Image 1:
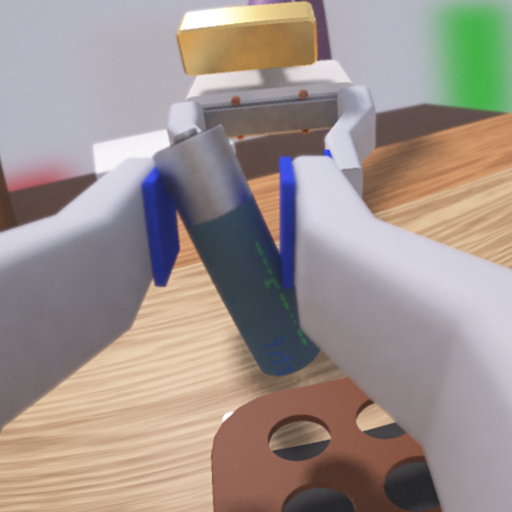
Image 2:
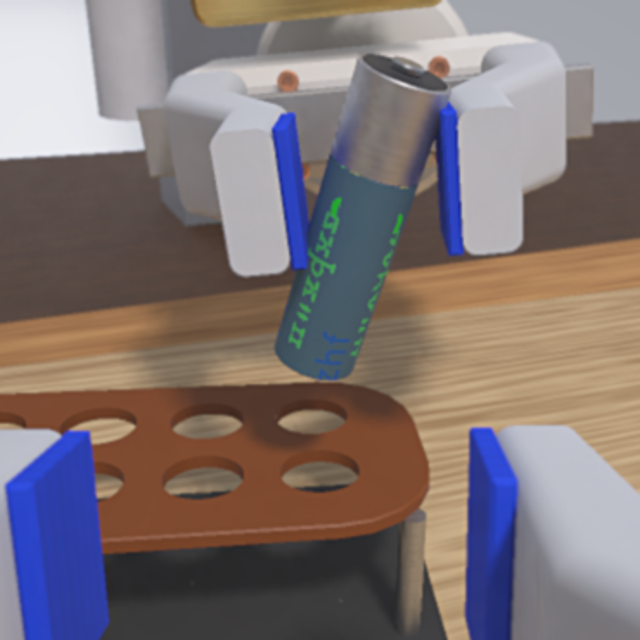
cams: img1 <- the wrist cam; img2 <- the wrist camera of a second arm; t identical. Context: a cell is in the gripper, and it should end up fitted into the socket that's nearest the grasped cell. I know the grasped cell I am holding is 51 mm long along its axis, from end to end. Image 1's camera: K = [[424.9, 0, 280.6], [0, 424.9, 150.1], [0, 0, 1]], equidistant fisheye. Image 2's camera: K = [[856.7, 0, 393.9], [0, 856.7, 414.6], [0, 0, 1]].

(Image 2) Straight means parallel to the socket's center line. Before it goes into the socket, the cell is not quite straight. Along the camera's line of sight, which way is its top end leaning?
Toward the camera
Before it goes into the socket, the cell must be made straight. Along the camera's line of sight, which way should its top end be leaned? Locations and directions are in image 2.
Away from the camera
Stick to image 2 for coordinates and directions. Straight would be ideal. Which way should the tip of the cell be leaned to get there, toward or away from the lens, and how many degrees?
Toward the lens, 7°
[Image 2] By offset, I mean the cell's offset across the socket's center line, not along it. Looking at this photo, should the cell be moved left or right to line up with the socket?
It should be moved right.
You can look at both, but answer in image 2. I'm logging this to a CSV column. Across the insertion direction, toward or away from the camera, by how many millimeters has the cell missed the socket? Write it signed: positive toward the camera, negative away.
3.1
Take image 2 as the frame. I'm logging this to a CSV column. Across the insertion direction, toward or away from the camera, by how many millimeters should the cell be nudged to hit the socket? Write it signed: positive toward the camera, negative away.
-3.1
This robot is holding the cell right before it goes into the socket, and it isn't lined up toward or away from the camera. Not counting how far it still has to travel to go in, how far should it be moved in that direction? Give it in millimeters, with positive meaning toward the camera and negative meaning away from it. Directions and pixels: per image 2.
-3.1 mm
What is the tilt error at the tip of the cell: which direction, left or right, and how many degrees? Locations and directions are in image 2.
Left, 16°
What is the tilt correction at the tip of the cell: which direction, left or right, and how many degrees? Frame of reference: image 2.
Right, 16°
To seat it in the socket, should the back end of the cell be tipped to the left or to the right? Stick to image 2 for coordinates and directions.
left
